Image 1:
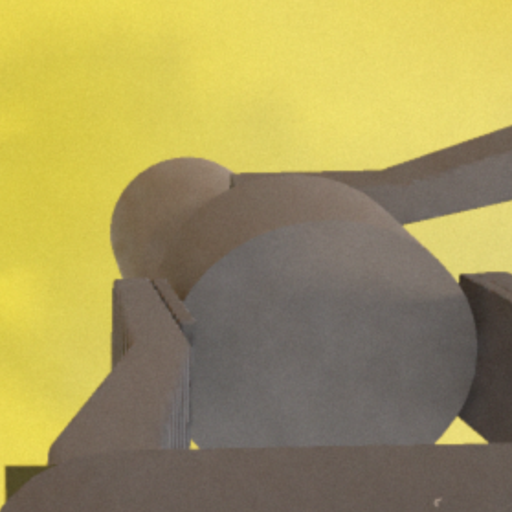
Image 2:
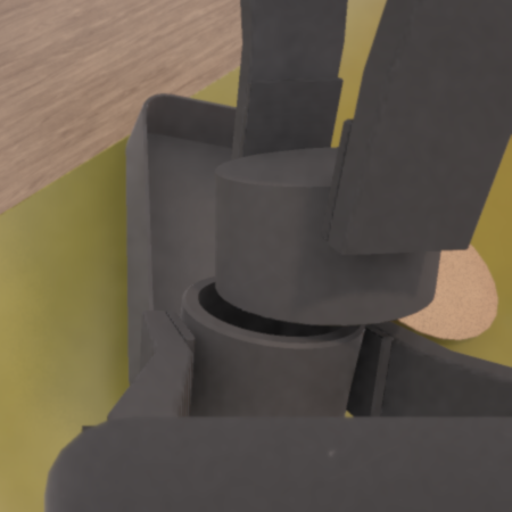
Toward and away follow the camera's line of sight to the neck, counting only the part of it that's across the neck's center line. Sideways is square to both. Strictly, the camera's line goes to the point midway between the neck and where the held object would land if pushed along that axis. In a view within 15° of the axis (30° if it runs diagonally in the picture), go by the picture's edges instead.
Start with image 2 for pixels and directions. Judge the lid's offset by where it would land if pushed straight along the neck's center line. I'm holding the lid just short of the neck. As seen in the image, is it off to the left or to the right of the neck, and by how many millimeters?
To the right, 9.5 mm
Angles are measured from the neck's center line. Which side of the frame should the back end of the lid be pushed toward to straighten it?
Right
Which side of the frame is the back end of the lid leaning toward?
Left
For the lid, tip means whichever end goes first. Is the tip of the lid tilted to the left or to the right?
The tip is tilted to the right.
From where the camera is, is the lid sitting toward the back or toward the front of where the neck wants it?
back
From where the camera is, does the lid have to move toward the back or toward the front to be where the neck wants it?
front
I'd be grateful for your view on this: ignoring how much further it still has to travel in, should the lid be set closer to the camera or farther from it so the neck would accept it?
closer
